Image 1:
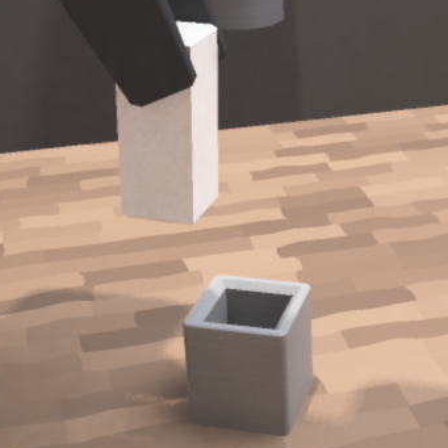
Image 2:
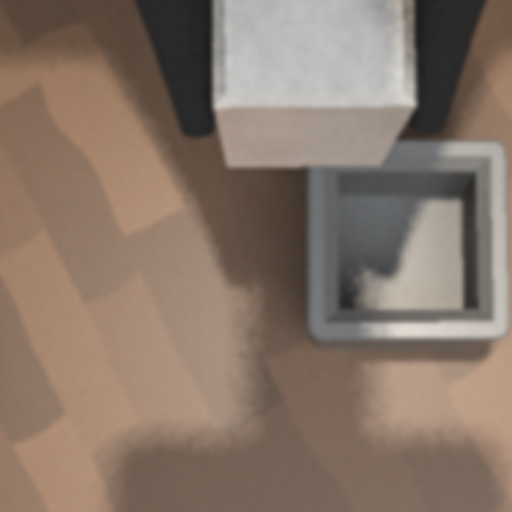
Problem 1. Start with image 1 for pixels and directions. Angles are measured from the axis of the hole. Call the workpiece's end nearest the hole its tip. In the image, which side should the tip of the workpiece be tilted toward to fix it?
Right
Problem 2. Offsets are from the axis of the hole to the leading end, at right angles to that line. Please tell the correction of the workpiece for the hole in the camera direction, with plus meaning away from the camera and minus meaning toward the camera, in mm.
+7.9 mm
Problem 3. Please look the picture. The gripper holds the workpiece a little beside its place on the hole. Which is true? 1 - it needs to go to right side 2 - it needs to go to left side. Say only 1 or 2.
1
